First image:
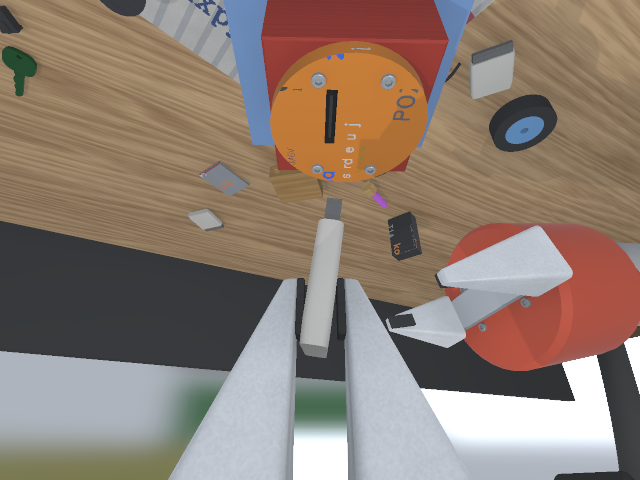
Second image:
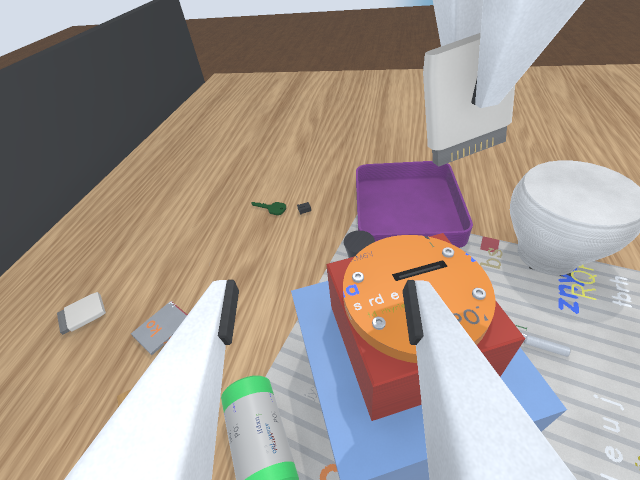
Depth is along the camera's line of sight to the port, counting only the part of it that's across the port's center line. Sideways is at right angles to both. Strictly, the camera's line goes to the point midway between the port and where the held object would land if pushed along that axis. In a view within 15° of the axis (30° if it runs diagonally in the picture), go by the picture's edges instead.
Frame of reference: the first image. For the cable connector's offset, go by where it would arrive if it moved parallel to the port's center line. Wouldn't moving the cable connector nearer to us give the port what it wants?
No
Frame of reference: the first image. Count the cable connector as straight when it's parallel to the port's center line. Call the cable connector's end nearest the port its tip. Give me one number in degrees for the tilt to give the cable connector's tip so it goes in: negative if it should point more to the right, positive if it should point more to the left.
+8°
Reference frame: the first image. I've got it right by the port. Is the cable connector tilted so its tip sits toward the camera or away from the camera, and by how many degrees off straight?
Tip toward the camera, 7°
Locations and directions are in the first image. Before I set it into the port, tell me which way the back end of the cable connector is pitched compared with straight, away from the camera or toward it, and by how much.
Away from the camera by 7°
